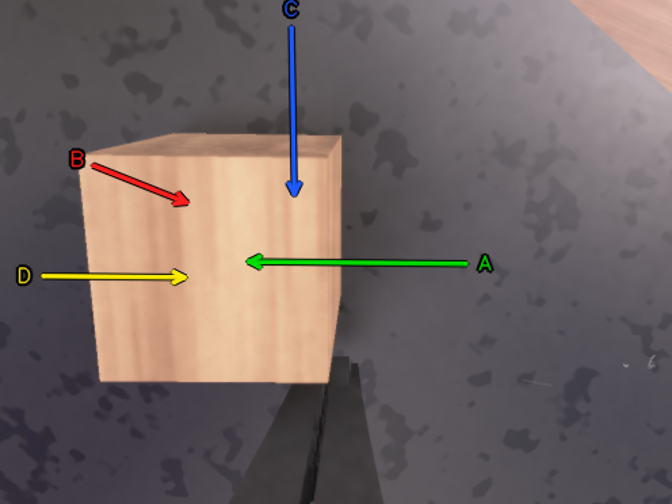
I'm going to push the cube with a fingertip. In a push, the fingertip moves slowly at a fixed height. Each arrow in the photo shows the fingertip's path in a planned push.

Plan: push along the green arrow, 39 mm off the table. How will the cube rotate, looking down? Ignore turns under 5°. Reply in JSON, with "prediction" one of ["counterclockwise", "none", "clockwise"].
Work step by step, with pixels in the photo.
The push goes from (466, 263) to (249, 261).
In the photo, it goes mostly left.
The center of mass is at (239, 239). Projected to the push's height, it's at (219, 261).
The push's line passes through the center of mass.
Pushing left, through the center of mass, slides it with almost no turn.
Answer: {"prediction": "none"}
